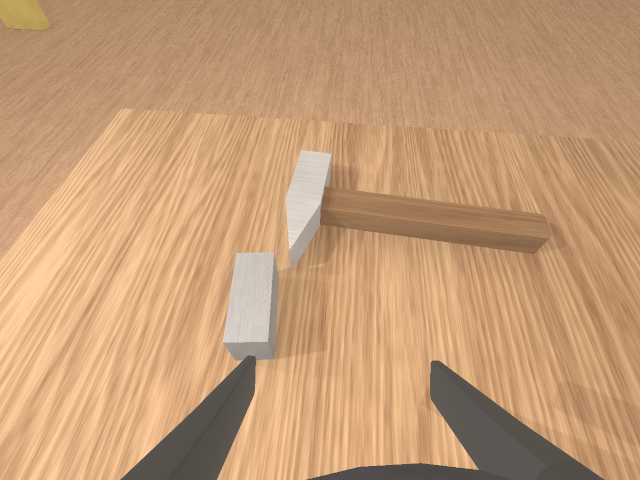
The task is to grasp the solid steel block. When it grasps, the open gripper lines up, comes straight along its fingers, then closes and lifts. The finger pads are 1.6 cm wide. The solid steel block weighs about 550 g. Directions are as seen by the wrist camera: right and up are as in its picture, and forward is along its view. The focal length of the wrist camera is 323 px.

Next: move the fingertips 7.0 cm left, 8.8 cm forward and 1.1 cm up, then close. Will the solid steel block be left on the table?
No
